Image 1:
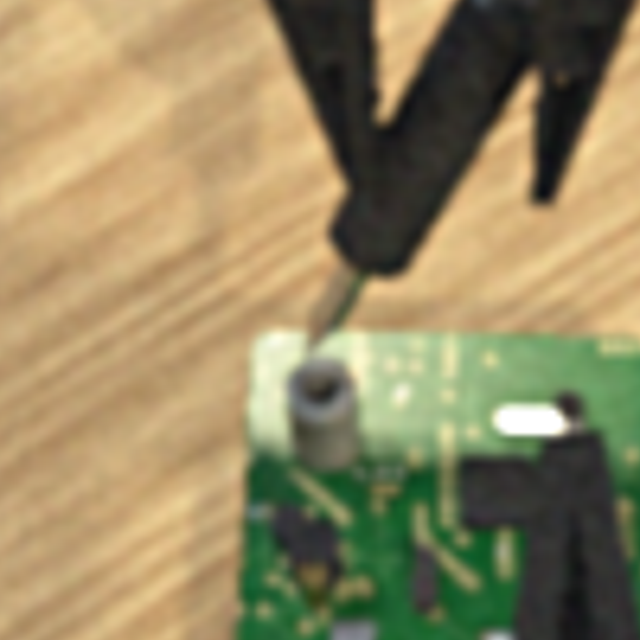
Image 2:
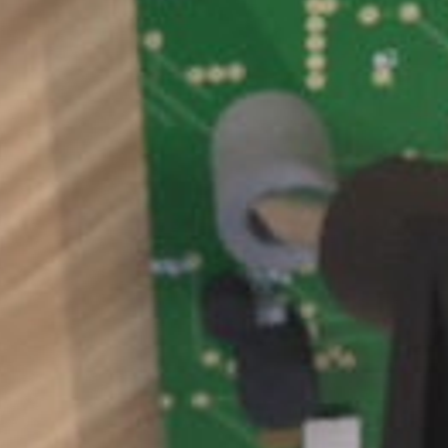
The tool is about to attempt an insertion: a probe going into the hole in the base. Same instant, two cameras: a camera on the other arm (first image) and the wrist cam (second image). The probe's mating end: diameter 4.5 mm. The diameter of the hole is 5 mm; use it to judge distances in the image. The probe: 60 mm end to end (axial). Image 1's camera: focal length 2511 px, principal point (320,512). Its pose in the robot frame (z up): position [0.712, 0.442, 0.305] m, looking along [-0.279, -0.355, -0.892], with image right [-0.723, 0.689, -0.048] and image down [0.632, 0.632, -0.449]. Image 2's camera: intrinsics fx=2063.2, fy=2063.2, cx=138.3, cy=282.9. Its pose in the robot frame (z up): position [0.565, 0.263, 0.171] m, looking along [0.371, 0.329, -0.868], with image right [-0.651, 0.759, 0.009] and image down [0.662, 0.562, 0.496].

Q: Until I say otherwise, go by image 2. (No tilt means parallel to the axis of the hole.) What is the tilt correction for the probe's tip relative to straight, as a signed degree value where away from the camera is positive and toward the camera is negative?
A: -15°
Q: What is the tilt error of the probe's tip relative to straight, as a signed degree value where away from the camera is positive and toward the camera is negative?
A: +15°
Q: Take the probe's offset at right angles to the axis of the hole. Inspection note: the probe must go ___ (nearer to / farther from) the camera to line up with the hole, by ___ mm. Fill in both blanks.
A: Farther from, 3 mm
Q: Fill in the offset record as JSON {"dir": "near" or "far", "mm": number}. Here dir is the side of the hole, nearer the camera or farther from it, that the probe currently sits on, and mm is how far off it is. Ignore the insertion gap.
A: {"dir": "near", "mm": 3}
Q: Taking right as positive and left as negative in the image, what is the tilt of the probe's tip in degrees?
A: -27°
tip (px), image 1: (304,354)
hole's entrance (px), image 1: (320,387)
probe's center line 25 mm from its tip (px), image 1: (387,213)
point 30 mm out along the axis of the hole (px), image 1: (308,258)
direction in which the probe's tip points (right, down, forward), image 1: [-0.40, 0.63, 0.67]
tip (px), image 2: (255,203)
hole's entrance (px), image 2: (280,220)
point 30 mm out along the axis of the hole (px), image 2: (312,439)
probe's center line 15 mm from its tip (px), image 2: (357,231)
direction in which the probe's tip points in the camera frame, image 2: [-0.42, -0.16, 0.89]
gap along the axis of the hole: 3 mm
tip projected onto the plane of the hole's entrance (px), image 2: (253,186)
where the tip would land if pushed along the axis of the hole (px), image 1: (306,365)
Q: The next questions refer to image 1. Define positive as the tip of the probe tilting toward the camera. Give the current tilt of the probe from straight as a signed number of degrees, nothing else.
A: 14
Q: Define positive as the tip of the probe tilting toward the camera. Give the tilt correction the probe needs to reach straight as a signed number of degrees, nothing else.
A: -14
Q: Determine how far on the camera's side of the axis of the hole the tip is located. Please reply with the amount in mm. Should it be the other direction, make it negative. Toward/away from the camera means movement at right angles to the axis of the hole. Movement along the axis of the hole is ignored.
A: -3
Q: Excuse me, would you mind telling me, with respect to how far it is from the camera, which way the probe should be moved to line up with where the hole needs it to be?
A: Nearer the camera
